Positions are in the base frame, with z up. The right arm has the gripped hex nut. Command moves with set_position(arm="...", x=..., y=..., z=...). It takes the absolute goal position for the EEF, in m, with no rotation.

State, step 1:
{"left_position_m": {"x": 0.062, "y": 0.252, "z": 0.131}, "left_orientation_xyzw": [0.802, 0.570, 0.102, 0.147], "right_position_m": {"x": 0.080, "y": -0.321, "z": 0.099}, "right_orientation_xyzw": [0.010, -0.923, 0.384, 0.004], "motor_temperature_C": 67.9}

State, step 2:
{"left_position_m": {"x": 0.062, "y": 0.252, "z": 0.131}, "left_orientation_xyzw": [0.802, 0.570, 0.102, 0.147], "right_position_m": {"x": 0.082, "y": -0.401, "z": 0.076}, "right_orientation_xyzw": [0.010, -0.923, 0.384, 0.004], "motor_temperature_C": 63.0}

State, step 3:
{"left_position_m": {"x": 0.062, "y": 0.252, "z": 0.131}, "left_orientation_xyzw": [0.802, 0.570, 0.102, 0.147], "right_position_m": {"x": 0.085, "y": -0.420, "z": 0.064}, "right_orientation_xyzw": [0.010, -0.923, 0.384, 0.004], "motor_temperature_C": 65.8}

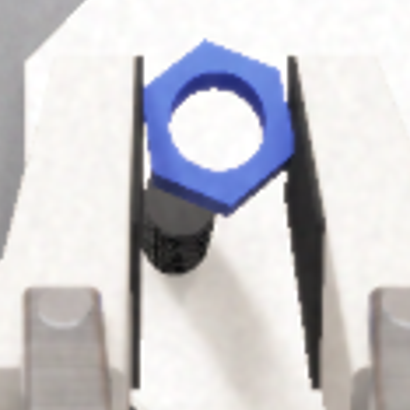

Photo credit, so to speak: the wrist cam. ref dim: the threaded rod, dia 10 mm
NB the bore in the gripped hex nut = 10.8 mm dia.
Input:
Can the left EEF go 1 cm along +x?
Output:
set_position(arm="left", x=0.072, y=0.252, z=0.131)
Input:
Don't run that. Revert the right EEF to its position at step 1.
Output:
set_position(arm="right", x=0.080, y=-0.321, z=0.099)
